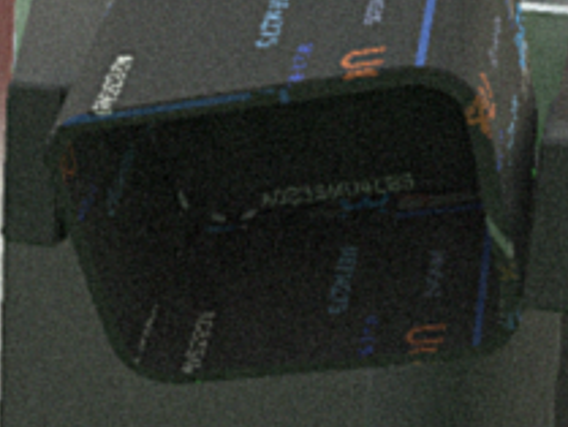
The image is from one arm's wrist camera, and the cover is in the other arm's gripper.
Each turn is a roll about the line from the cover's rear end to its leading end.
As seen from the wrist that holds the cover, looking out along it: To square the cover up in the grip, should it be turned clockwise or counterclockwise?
Counterclockwise

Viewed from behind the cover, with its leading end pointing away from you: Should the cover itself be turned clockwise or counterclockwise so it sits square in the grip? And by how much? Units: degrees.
14° counterclockwise

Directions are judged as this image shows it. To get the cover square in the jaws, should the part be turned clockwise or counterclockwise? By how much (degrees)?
14° clockwise

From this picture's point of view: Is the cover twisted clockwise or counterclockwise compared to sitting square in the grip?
Counterclockwise

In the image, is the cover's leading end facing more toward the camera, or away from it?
Toward
